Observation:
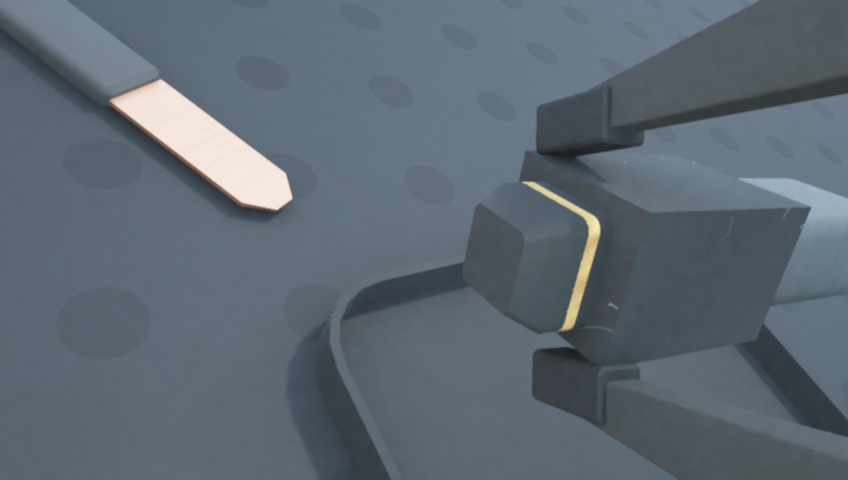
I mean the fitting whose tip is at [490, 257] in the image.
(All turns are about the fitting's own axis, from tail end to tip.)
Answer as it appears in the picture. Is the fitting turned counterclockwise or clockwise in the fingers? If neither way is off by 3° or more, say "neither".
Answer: clockwise

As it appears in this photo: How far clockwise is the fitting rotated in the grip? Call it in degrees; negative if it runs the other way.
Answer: 23

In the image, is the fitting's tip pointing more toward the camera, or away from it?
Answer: toward

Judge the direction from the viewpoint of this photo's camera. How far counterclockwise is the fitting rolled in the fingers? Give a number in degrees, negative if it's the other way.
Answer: -23

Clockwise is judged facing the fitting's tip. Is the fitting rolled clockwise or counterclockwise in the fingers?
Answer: clockwise
